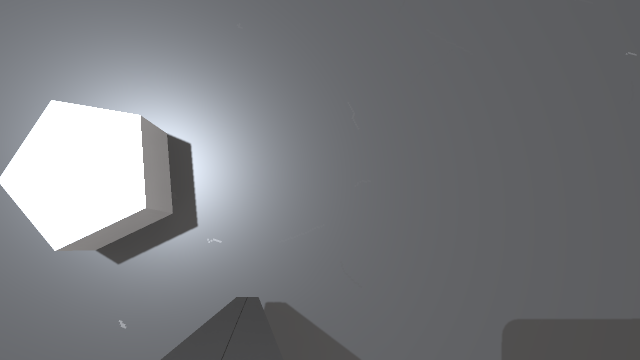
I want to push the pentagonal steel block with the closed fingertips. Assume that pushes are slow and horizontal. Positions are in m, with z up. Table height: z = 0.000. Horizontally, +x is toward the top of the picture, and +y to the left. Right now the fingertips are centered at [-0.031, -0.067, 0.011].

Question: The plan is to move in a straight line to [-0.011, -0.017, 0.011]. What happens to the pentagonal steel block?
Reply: It slides, and turns clockwise by about 20° (seen from above).
